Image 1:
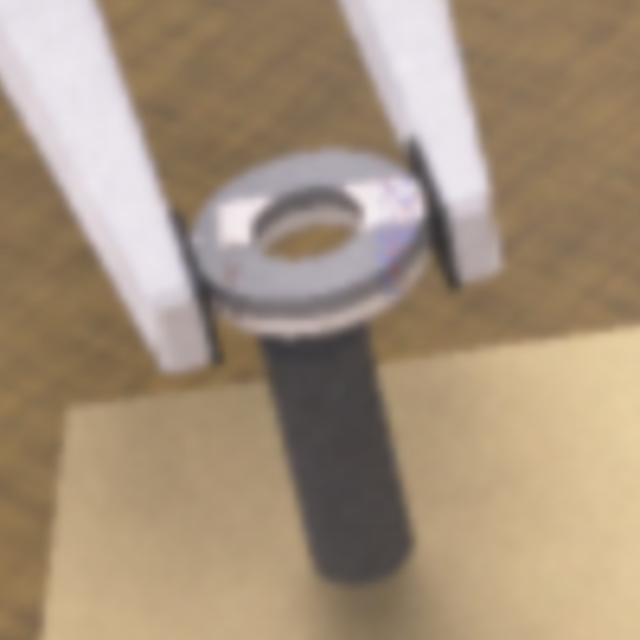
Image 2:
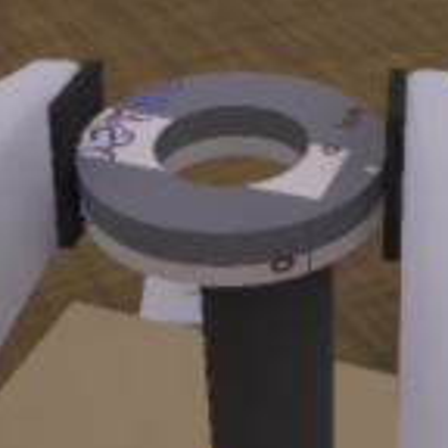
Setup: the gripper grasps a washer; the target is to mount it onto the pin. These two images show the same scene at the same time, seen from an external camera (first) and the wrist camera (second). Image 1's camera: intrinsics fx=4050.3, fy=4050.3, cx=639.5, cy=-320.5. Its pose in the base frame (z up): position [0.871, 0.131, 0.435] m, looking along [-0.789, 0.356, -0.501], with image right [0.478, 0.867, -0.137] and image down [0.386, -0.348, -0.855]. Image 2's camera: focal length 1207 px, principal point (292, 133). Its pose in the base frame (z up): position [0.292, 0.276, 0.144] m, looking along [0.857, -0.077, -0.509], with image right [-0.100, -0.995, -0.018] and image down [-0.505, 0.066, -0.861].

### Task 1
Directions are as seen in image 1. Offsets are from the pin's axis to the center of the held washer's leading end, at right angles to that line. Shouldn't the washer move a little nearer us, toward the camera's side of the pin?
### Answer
Yes
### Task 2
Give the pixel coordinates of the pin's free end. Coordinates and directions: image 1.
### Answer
(311, 327)
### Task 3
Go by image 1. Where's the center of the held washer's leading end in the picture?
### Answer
(315, 260)
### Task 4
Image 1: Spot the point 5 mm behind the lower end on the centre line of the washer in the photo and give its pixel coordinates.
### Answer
(309, 233)
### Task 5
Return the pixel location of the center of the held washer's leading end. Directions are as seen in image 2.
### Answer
(234, 195)
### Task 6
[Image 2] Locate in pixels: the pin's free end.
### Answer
(265, 250)
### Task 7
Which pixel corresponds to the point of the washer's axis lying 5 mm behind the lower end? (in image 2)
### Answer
(232, 158)
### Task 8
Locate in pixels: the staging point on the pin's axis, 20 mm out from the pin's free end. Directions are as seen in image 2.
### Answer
(260, 105)
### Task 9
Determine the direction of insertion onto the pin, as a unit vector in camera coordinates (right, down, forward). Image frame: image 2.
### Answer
[0.02, 0.86, 0.51]
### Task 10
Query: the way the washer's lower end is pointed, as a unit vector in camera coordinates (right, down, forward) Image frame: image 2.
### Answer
[0.02, 0.86, 0.51]
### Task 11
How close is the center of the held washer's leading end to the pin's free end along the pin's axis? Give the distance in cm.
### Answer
0.96 cm
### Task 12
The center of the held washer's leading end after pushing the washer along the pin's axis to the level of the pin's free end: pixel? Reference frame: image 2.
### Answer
(237, 263)
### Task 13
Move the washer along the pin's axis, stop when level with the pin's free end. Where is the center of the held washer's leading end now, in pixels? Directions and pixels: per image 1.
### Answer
(326, 310)
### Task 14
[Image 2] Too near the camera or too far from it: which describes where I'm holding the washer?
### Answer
Too near the camera.
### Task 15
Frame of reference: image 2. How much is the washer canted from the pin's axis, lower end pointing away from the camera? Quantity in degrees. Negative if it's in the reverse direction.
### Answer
0
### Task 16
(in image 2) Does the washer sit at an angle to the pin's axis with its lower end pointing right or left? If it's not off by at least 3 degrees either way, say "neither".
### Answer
neither
